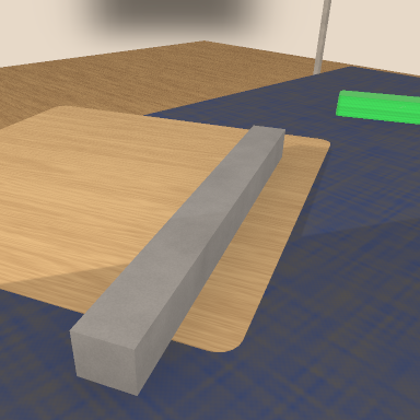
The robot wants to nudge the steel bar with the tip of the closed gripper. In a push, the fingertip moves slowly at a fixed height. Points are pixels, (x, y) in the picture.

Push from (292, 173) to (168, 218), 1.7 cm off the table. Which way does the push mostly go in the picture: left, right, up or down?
left

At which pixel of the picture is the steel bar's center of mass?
(217, 209)

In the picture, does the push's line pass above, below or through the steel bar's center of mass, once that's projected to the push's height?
Through it

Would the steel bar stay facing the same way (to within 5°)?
Yes.
